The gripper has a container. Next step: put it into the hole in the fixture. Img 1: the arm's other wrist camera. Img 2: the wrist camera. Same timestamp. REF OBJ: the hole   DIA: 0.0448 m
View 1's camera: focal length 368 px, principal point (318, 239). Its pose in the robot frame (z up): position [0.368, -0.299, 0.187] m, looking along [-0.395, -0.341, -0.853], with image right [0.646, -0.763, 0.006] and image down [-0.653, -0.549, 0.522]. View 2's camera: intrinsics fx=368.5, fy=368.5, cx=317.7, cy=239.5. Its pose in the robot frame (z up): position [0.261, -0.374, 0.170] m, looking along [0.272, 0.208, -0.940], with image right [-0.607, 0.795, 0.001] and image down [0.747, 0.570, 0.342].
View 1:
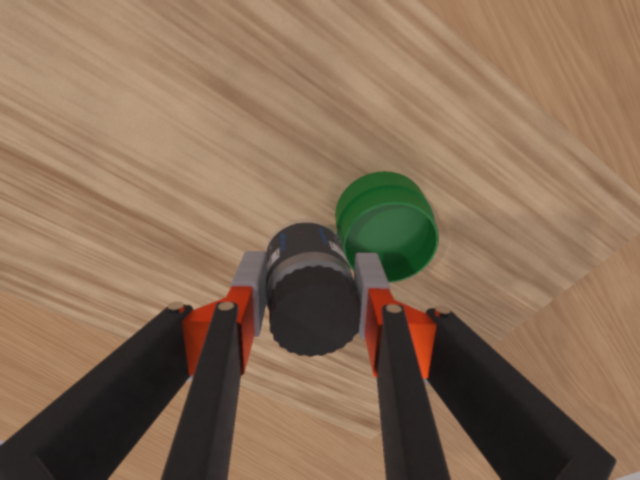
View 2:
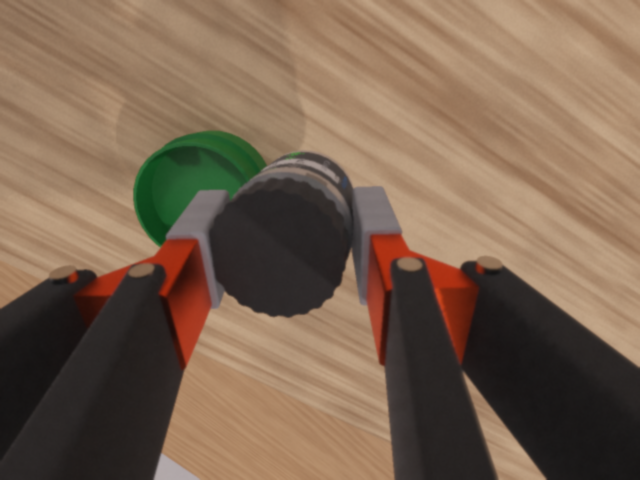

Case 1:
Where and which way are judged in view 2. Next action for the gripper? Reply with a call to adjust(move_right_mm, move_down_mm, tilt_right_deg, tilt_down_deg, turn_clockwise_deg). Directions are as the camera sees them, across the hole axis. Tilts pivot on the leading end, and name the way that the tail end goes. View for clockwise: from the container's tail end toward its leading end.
adjust(-42.8, 3.3, 7, -2, 0)
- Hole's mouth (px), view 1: (390, 245)
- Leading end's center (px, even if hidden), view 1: (303, 250)
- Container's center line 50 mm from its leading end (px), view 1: (316, 319)
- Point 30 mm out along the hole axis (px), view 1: (402, 283)
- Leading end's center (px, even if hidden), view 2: (306, 198)
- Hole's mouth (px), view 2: (195, 205)
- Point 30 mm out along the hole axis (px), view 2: (164, 230)
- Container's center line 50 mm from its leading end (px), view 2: (277, 254)
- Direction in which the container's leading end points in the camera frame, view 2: [0.12, -0.38, 0.92]
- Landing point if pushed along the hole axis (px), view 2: (307, 197)
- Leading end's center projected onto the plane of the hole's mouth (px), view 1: (303, 247)
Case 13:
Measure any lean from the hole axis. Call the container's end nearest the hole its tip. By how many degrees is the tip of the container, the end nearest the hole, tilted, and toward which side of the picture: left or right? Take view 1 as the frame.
7° to the left
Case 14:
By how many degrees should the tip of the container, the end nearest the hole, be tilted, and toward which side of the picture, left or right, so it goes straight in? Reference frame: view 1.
7° to the right
